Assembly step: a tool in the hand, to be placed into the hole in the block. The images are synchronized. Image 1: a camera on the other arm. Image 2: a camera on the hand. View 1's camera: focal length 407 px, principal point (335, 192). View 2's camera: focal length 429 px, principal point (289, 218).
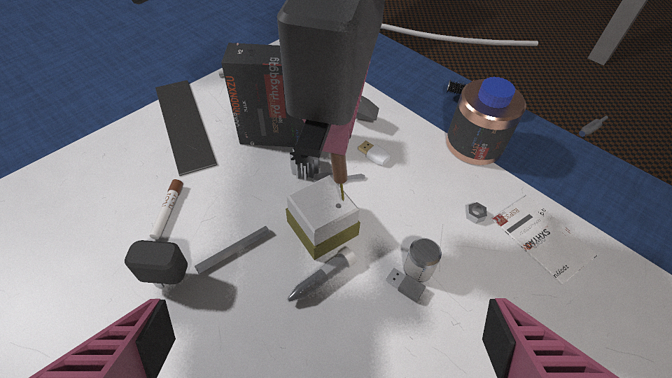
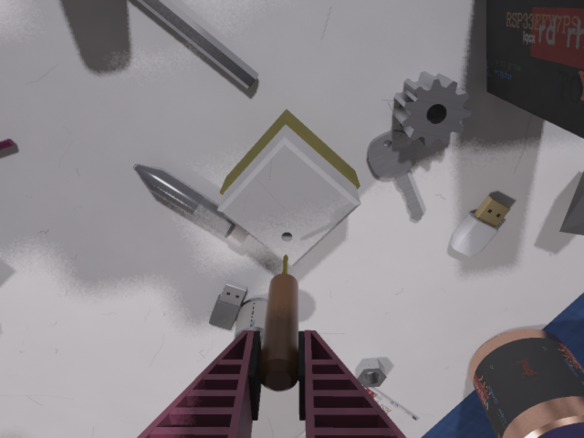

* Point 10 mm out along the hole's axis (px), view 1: (338, 198)
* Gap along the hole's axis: 8.2 mm
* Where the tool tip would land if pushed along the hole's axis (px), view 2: (286, 244)
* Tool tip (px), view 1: (343, 201)
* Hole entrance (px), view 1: (338, 205)
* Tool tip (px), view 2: (285, 254)
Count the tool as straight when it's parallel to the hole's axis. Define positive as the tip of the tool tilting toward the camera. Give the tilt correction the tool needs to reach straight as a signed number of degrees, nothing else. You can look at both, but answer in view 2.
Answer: 7
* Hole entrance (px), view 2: (286, 236)
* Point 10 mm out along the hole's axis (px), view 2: (286, 249)
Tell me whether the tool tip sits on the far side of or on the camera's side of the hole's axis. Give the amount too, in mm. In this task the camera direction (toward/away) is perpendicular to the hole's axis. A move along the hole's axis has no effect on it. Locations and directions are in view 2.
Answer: Far side, 3.7 mm
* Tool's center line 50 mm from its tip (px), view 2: (281, 322)
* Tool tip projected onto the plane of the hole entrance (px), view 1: (342, 207)
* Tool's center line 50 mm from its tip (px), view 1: (338, 156)
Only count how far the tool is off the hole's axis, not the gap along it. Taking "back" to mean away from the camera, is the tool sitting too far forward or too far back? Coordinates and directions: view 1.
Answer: too far forward
